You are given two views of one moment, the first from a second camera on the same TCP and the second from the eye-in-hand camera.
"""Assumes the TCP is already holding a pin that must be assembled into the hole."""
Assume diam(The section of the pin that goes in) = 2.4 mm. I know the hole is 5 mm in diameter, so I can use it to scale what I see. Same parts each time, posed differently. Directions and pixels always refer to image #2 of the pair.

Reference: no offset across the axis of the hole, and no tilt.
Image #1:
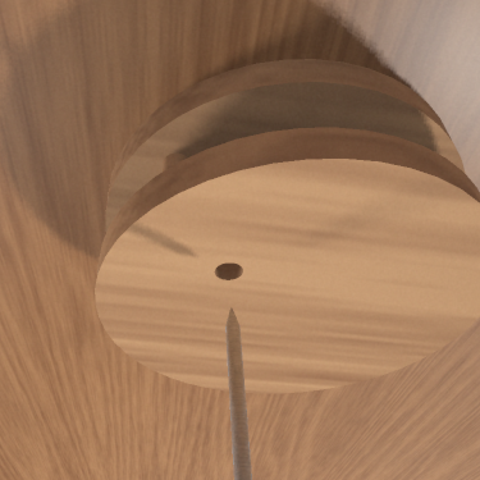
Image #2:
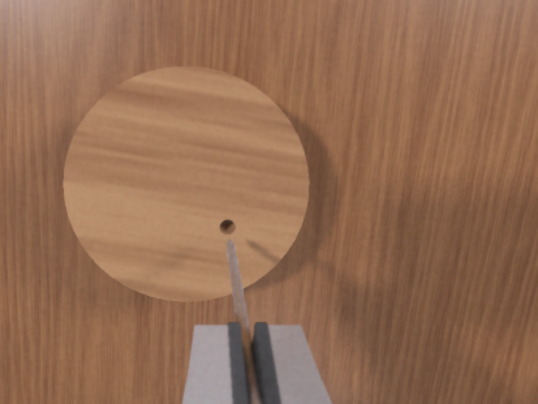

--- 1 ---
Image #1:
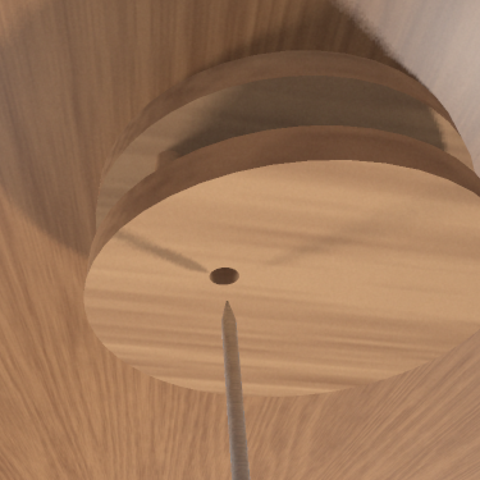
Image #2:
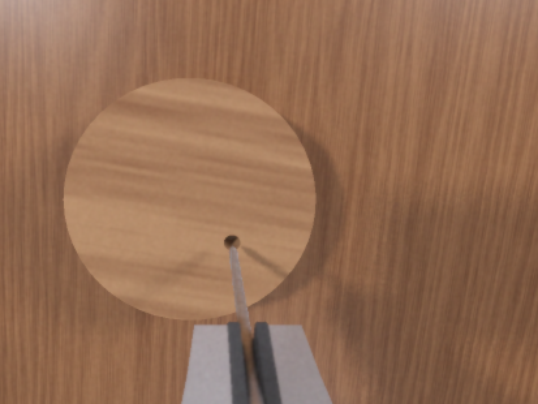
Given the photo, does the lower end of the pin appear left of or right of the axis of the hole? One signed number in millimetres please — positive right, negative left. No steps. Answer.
0

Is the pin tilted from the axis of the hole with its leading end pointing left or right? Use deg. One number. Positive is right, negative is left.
1

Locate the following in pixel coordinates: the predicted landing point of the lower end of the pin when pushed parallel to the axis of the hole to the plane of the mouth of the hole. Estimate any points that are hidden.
(231, 239)
